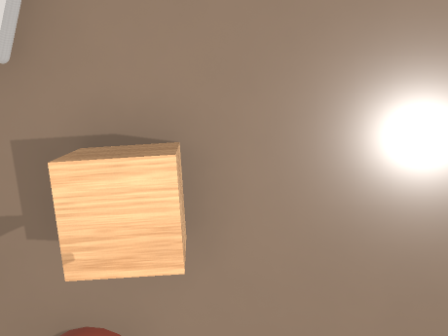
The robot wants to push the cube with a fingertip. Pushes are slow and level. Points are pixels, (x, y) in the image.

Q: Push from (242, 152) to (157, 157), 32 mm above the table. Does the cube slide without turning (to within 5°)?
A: No.
